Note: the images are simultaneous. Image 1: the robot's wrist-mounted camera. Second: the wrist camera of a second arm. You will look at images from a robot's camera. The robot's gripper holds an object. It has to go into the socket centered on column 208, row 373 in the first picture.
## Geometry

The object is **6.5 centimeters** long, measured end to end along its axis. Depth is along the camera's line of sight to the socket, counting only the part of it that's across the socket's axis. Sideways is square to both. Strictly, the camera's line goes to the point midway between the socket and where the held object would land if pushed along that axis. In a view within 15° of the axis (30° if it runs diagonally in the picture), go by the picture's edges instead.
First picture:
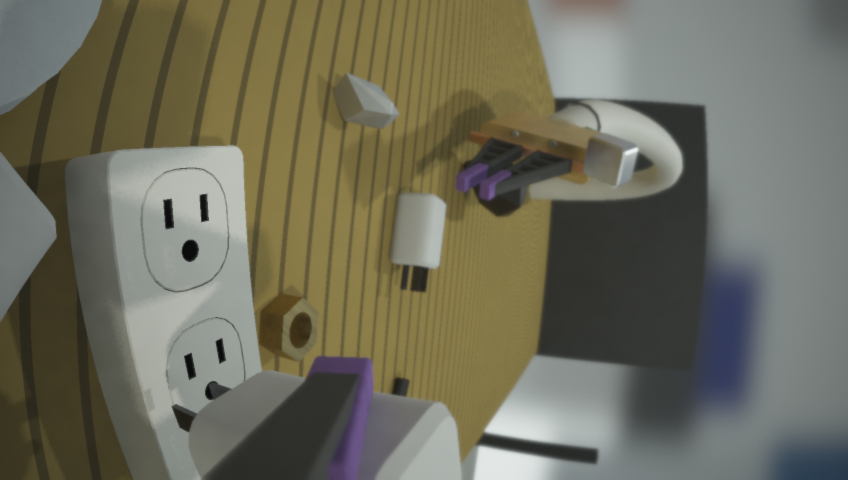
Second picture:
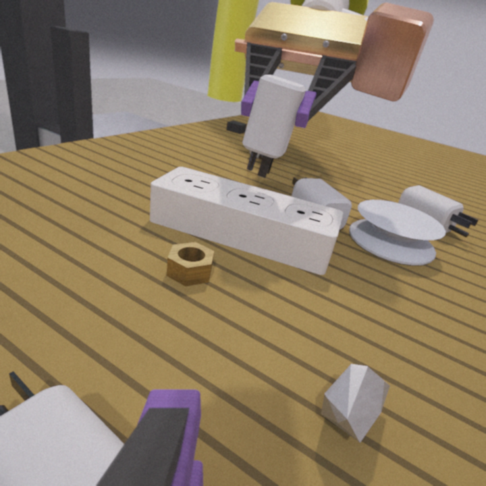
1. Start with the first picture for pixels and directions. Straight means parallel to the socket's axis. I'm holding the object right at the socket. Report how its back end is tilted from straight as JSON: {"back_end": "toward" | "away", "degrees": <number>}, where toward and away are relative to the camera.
{"back_end": "toward", "degrees": 6}
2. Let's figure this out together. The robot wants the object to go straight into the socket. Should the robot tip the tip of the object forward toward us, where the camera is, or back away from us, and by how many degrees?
Forward toward us, 6 degrees.
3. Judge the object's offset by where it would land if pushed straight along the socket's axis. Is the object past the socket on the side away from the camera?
No
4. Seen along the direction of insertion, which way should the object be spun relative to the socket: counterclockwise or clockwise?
It should be spun clockwise.
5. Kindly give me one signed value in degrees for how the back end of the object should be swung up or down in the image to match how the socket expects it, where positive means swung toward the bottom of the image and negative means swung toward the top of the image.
+2°
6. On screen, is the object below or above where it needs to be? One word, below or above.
below
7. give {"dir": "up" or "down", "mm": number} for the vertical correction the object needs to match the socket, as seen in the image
{"dir": "up", "mm": 13}
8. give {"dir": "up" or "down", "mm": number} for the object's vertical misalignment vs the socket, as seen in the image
{"dir": "down", "mm": 13}
